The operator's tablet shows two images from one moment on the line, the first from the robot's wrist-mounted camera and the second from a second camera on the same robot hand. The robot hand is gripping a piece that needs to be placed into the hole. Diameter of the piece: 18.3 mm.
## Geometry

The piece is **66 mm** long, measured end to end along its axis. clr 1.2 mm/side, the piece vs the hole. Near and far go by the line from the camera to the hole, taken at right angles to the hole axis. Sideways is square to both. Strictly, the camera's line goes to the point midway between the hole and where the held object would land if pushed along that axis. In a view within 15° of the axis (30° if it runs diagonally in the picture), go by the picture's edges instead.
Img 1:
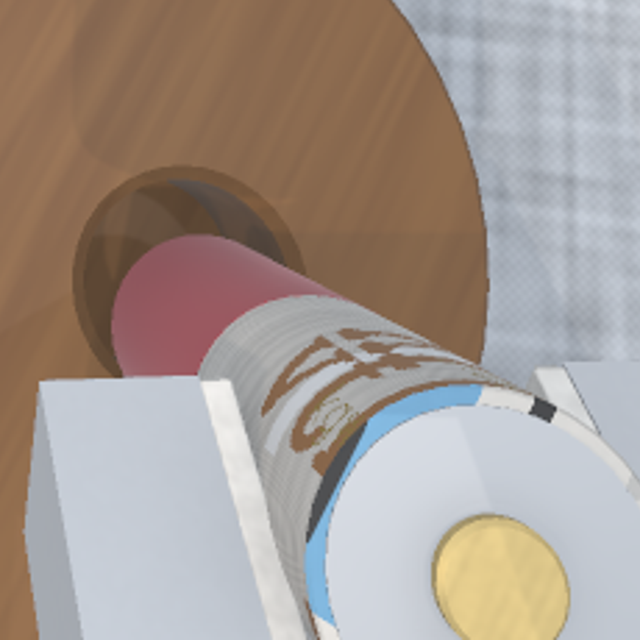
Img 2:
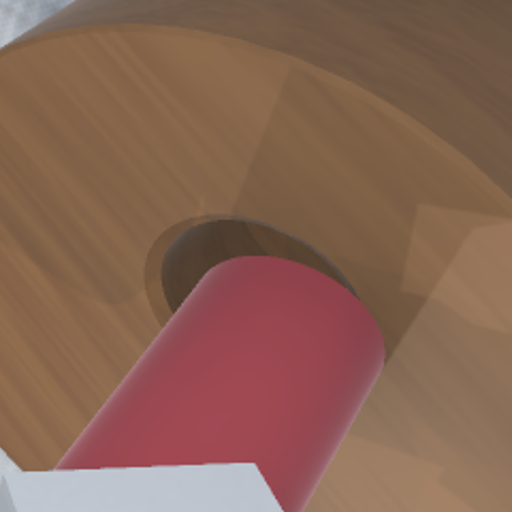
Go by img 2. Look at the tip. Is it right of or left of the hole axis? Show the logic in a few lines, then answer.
Tip at [285, 325], hole at [248, 308]
Gap along the axis ≈ 0.8 mm
Pushed straight in, it lands at [288, 322]
Its miss has a component of 39.9 px right
Scale that way ≈ 10.57 px/mm
Offset = 39.9 / 10.57 = 3.8 mm
Final answer: Right

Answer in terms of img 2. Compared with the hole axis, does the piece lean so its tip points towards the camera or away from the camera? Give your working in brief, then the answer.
Tip at [285, 325]
20 mm back along its center line: [207, 442]
If it were straight, that would be at [199, 429]
The difference has a component of 5.4 px away from the camera
At about 7.04 px/mm, that's 5.4 / 7.04 = 0.8 mm
Its tail end leans asin(0.8 / 20) = 2° that way, so its tip points towards the camera
Final answer: Towards

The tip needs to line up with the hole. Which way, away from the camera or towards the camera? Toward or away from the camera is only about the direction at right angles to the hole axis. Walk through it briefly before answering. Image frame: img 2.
Img 2: tip at [285, 325], hole at [248, 308]
Img 1: tip at [205, 331], hole at [190, 287]
Let g be the gap along the axis, d the offset away from img 2's camera, and s the offset to the right in img 2
s ≈ 3.8 mm
In img 2 it looks -0.8 mm out along the axis: 0.65 g + 0.76 d - 0.02 s = -0.8
In img 1 it looks 2.5 mm out along the axis: 0.26 g - 0.95 d + 0.18 s = 2.5
Solving: g = 0.8 mm, d = -1.7 mm
Final answer: Away
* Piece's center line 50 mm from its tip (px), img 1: [386, 488]
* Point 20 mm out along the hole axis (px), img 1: [250, 311]
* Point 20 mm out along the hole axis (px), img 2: [160, 407]
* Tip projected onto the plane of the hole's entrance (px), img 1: [202, 330]
